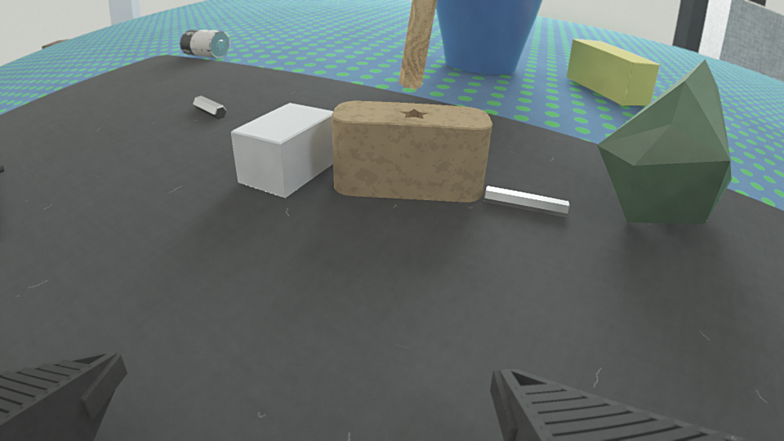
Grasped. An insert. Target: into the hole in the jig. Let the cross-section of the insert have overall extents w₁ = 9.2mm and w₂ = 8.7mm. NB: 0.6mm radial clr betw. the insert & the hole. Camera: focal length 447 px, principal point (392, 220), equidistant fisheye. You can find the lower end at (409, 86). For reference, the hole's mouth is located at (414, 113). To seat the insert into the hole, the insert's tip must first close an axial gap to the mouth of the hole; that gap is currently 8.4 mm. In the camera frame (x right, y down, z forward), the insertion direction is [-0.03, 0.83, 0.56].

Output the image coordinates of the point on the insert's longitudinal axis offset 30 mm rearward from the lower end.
(422, 11)

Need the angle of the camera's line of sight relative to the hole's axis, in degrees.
70°

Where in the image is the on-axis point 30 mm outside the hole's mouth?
(418, 36)

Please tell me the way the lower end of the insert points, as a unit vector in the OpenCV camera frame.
[-0.15, 0.82, 0.56]

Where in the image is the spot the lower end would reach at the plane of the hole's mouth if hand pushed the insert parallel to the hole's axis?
(408, 106)

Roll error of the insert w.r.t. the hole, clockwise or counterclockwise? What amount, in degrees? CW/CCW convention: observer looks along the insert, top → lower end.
0°

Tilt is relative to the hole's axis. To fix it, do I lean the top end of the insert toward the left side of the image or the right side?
Left side

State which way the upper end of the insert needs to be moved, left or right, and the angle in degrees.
Left, 6 degrees

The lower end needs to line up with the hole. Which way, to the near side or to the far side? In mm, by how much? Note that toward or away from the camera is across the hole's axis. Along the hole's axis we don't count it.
near side, 9.0 mm

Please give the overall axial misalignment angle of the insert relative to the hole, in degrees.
6°
